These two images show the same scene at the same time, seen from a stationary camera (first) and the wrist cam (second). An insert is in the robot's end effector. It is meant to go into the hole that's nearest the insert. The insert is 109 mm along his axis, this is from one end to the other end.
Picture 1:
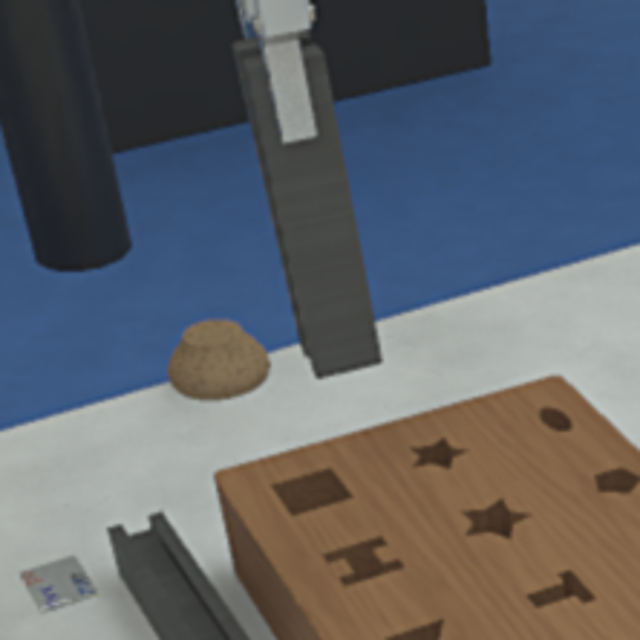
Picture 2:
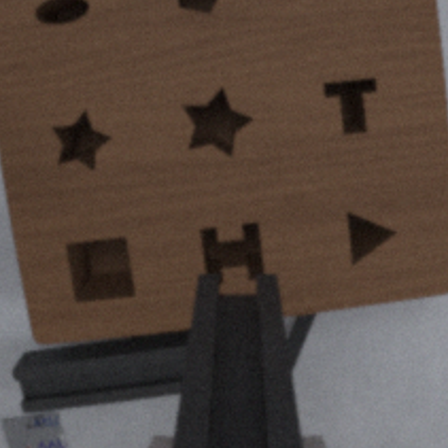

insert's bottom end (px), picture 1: (342, 358)
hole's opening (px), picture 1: (363, 560)
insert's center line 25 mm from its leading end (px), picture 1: (328, 293)
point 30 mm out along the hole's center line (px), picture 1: (352, 494)
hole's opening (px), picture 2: (232, 254)
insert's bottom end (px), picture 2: (237, 309)
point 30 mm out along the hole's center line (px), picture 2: (233, 273)
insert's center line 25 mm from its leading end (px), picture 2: (237, 340)
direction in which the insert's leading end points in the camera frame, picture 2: [0.00, -0.23, 0.97]
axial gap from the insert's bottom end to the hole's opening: 85.3 mm
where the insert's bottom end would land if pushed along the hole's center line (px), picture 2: (233, 245)
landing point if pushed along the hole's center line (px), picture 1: (373, 559)

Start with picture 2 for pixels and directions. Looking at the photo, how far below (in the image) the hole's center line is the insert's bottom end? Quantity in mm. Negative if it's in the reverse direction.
-3.7

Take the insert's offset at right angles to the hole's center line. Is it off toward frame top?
Yes

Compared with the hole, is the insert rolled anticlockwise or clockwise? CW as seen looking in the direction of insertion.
clockwise

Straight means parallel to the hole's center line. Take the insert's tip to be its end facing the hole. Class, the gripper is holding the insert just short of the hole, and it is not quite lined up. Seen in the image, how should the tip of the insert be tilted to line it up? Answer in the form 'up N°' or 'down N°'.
down 3°

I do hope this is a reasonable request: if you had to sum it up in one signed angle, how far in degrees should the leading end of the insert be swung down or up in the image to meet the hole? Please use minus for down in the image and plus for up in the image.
-3°
